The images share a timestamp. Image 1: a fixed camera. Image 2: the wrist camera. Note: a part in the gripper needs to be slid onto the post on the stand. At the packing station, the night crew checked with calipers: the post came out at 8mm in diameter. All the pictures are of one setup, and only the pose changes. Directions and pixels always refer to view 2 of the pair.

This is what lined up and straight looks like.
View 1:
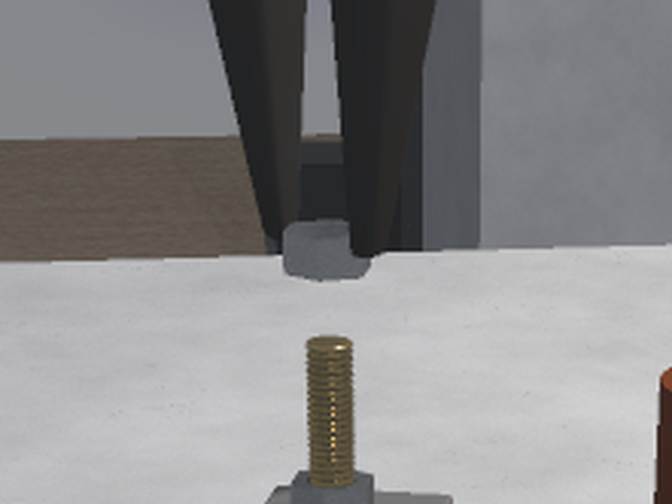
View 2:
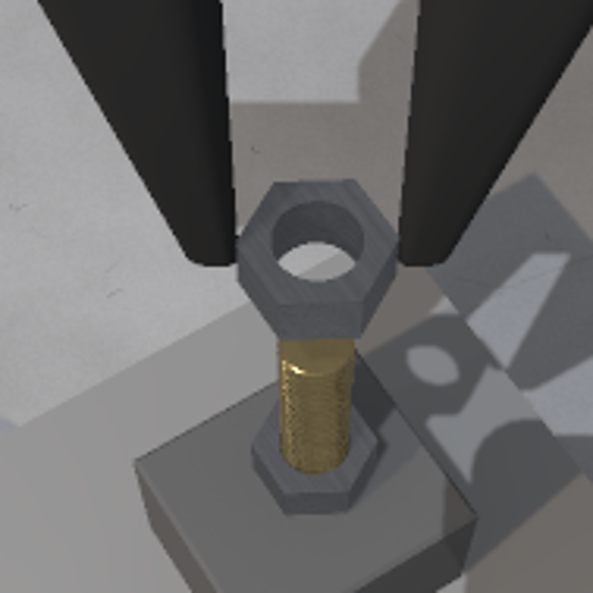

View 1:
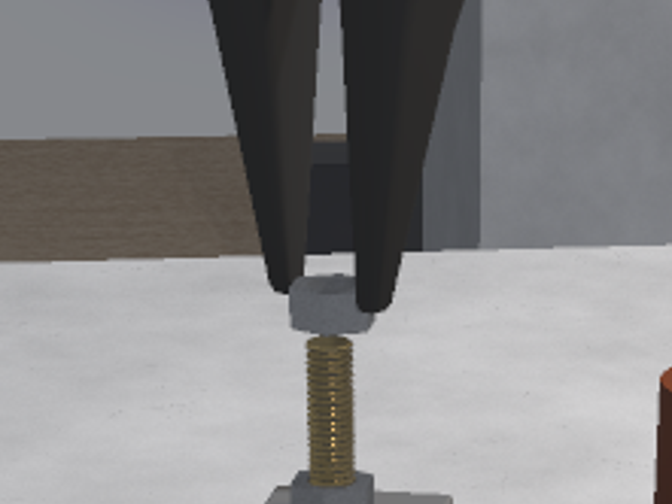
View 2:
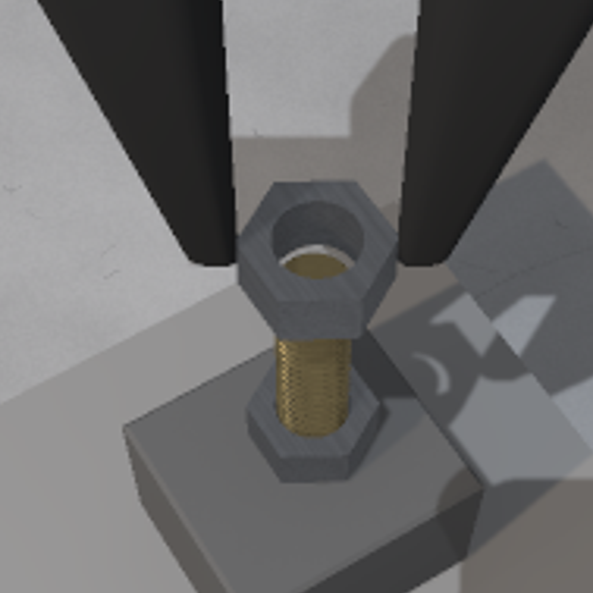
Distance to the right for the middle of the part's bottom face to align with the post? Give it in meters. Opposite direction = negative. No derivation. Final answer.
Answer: 0.000
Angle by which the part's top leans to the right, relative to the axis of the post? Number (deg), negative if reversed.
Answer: 0
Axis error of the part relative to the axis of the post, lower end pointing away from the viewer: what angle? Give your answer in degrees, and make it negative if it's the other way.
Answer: 0
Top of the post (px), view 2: (314, 284)
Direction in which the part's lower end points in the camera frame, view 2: [0.00, 0.42, 0.91]

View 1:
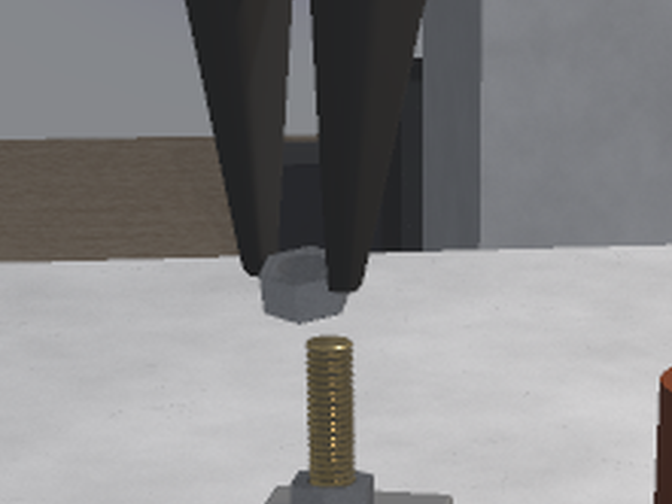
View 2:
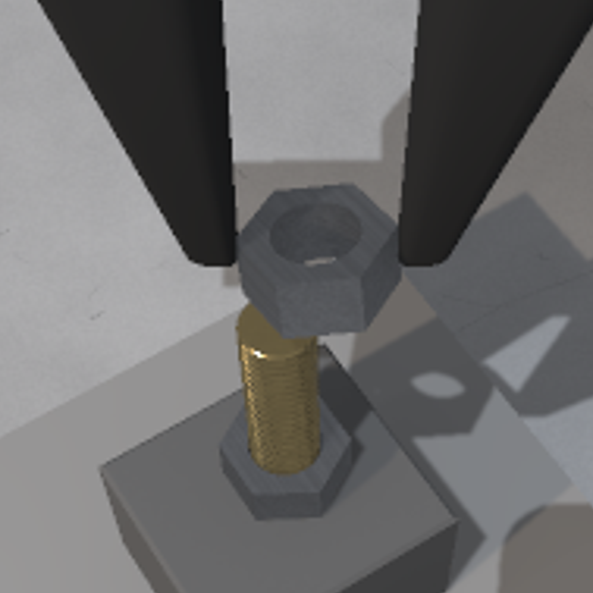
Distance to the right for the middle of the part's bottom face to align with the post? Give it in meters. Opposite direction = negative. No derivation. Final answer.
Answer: -0.004
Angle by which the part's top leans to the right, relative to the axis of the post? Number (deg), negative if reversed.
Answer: -4
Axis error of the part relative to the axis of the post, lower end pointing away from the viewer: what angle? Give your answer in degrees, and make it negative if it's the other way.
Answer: -13
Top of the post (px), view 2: (276, 324)
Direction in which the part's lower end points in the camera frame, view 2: [0.10, 0.62, 0.78]

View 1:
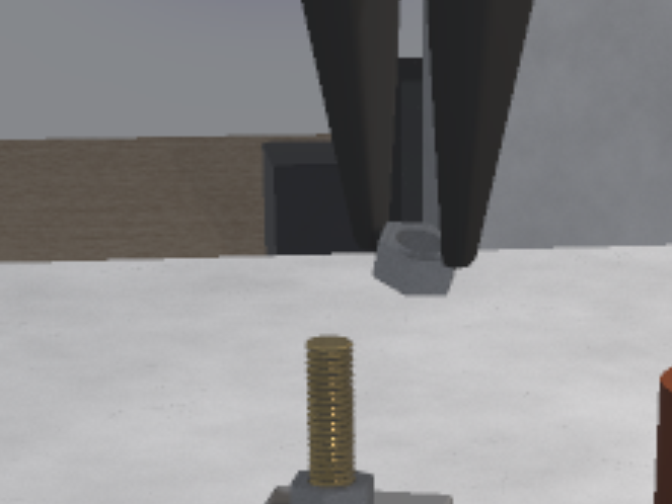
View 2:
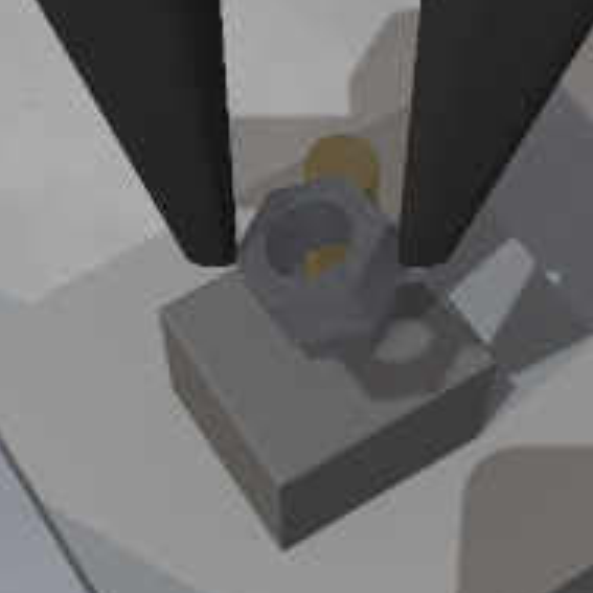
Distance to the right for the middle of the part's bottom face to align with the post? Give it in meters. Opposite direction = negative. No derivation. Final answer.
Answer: 0.001
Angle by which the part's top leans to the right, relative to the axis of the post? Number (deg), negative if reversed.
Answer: -18
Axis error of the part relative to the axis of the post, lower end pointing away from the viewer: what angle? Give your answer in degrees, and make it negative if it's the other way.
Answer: -2
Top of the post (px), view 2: (342, 162)
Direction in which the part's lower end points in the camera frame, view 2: [0.30, 0.42, 0.86]
